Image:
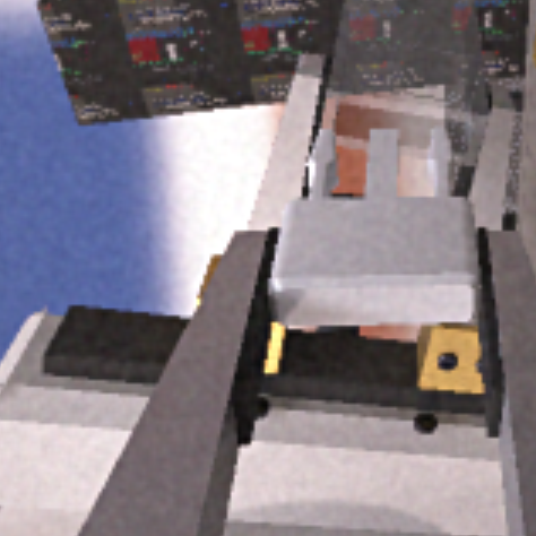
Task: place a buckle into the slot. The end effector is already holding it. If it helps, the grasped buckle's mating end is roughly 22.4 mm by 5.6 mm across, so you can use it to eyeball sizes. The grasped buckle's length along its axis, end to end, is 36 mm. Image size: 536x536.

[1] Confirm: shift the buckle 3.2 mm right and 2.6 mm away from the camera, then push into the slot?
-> Not yet. Roll the buckle 10.6° clockwise, as seen from its back end. Then make that move, and slide it straight in.

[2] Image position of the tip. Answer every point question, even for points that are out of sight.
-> (384, 142)

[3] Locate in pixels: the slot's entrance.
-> (403, 129)

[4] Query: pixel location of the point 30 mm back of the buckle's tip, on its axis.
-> (377, 274)

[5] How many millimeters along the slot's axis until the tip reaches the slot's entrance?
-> 7.6 mm

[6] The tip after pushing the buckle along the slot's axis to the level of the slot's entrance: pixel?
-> (385, 116)

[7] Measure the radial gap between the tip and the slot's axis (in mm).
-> 4.1 mm
